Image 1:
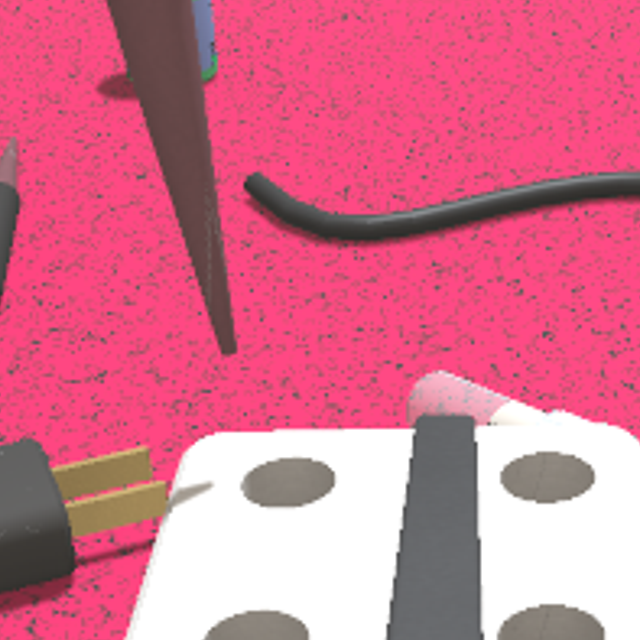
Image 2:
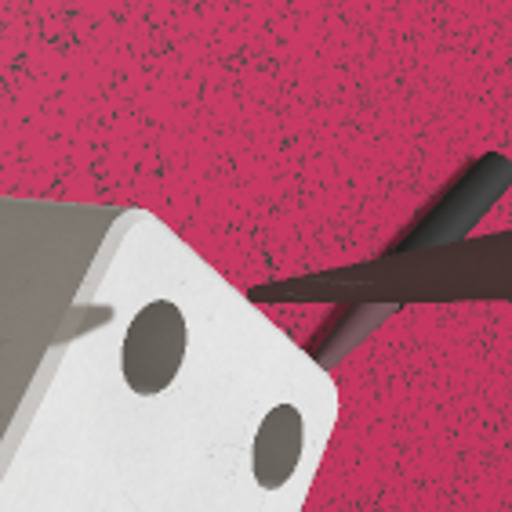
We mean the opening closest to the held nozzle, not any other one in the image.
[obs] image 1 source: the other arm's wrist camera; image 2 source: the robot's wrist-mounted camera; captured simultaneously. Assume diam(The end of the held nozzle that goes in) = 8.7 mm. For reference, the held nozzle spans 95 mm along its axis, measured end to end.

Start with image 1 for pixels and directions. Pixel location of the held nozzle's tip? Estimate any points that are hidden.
(229, 353)
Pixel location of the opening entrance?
(288, 482)
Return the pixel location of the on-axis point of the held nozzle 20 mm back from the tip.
(188, 172)
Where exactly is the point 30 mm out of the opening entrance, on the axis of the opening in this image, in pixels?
(262, 227)
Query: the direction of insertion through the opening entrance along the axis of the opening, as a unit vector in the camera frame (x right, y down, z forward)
[0.04, 0.88, 0.46]
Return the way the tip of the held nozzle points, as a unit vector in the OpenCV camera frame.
[0.16, 0.93, 0.33]
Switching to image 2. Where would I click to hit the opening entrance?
(154, 347)
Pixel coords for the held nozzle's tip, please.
(252, 294)
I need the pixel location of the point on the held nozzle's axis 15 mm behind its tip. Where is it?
(374, 280)
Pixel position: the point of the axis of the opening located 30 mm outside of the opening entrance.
(400, 375)
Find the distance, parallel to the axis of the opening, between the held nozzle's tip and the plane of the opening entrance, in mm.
13.3 mm
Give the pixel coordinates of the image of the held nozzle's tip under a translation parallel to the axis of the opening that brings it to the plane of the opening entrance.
(145, 283)
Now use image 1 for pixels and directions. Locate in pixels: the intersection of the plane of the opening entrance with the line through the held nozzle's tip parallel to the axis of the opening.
(241, 459)
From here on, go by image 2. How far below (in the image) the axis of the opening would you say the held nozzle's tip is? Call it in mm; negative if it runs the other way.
-6.6
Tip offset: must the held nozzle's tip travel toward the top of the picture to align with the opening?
No
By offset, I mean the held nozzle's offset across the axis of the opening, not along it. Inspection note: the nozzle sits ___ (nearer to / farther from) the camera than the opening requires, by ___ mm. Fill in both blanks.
Nearer to, 3.4 mm
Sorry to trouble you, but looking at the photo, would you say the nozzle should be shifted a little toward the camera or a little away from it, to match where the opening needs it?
away
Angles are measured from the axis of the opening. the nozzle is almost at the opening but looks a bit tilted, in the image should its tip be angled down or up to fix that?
its tip should be angled up.
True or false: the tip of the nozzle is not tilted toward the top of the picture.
True
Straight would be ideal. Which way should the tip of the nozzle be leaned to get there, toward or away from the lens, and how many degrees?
Toward the lens, 4°
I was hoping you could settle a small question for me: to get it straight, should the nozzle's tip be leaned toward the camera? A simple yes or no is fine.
Yes
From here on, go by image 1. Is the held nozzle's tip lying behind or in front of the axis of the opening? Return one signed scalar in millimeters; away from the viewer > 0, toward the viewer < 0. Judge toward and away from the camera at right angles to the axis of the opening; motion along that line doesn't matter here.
5.7
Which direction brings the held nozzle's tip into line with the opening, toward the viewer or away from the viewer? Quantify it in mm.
5.7 mm toward
